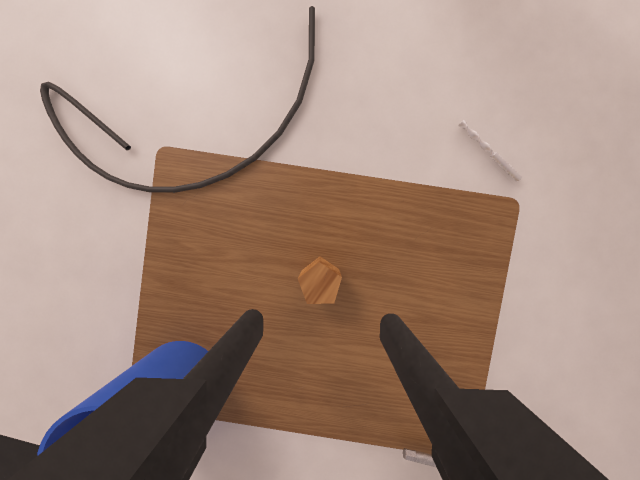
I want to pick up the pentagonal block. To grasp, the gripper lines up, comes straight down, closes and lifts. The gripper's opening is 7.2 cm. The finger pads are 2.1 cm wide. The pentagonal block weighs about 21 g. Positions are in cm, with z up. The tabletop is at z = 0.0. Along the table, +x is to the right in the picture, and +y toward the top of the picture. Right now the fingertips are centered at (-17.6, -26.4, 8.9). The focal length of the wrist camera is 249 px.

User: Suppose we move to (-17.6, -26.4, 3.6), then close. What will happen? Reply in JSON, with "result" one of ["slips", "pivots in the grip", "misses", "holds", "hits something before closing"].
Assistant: {"result": "holds"}
